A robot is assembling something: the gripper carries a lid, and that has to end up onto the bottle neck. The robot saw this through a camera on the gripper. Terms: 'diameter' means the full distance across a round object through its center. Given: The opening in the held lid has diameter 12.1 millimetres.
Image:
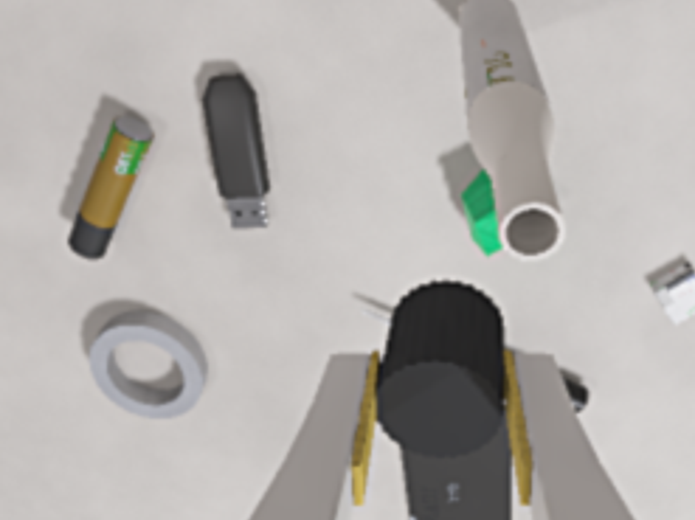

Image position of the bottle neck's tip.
(532,232)

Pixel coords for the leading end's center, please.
(447,327)

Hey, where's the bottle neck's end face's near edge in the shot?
(530,203)

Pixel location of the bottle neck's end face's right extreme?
(565,229)

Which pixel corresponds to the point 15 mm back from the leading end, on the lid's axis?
(439,397)

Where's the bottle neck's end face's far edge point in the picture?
(534,260)

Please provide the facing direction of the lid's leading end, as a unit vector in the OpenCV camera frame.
[0.07, -0.44, 0.90]

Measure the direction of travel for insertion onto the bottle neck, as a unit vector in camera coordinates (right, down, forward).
[0.00, -0.44, 0.90]

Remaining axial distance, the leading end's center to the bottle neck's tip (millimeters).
19.0 mm

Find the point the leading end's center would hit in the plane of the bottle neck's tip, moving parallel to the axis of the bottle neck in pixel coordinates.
(446,256)

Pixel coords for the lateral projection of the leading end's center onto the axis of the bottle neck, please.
(545,300)

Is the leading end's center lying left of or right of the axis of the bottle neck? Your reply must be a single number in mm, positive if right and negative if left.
-13.7

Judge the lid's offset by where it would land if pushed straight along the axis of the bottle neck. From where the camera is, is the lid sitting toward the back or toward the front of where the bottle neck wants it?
back

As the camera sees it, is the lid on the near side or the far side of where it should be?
the far side

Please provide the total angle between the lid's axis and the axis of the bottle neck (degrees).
4°
